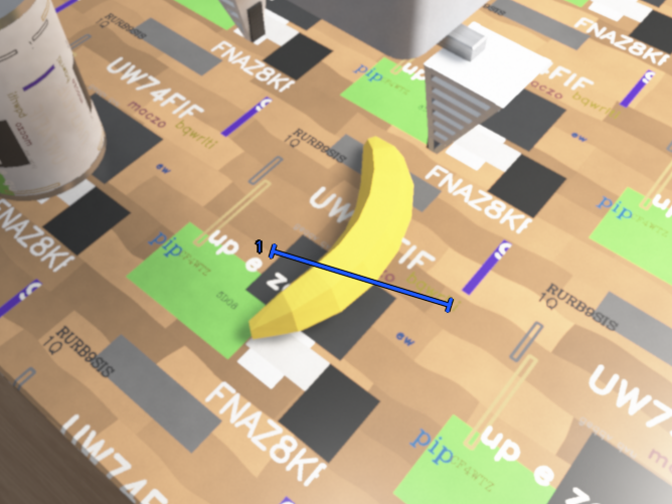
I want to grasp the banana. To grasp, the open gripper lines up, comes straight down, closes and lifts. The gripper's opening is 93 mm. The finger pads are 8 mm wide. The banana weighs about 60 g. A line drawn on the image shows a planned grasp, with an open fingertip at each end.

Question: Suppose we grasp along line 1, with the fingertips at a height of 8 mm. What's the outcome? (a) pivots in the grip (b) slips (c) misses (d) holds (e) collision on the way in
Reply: d
